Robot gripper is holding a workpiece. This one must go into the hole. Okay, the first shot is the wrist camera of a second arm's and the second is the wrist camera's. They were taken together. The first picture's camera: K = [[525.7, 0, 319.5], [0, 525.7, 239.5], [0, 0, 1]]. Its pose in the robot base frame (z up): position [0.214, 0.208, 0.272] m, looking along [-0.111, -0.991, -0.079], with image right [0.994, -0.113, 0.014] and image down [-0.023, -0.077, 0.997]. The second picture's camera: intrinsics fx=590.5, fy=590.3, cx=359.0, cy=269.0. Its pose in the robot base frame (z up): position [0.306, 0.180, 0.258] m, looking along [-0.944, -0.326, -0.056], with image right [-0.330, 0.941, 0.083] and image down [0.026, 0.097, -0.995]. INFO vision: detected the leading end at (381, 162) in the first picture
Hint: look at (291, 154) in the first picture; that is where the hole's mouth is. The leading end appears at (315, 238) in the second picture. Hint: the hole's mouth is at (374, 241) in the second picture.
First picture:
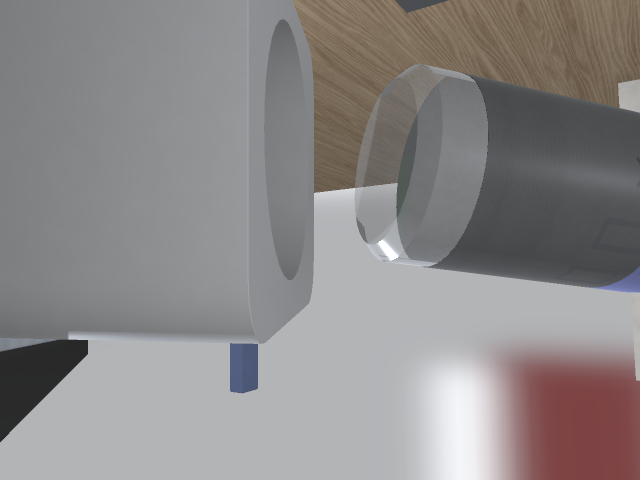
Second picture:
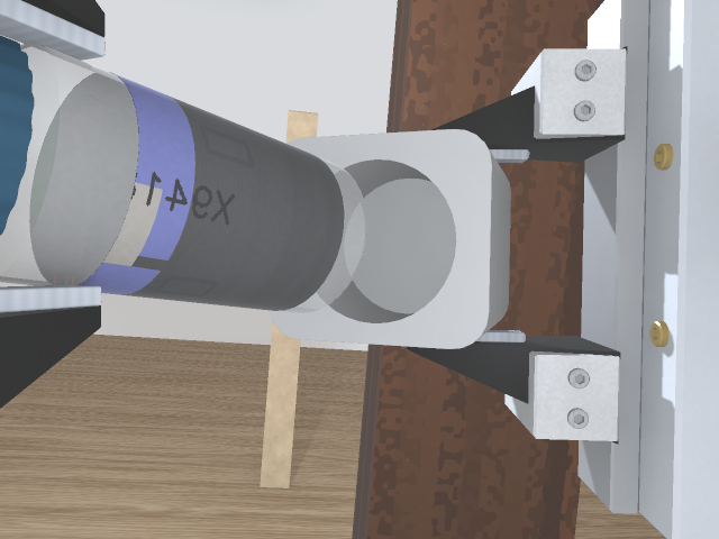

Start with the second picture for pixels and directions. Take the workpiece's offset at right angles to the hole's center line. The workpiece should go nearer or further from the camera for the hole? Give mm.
Nearer, 7.0 mm.
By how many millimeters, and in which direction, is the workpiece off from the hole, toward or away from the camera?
7.0 mm away from the camera
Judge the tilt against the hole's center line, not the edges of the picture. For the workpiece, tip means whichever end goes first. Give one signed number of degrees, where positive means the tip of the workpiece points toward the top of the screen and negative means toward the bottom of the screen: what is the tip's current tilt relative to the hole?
-4.9
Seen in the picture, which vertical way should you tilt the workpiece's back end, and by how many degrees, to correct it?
Down, 4.9°
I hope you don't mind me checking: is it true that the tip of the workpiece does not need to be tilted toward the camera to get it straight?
Yes
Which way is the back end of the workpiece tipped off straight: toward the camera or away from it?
The back end is tipped away from the camera.
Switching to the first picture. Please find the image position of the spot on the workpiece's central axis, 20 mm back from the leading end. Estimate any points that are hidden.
(516, 185)
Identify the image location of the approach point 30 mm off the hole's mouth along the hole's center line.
(555, 149)
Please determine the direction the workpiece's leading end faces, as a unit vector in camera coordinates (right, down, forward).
[-0.96, -0.13, -0.24]
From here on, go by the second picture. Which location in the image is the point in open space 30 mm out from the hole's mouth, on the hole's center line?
(306, 232)
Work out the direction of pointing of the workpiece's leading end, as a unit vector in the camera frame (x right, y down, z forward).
[0.63, 0.13, 0.77]
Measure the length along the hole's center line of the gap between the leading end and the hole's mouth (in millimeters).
10.6 mm
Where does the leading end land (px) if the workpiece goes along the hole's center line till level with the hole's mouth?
(338, 241)
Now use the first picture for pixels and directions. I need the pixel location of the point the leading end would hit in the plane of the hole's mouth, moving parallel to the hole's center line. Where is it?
(300, 163)
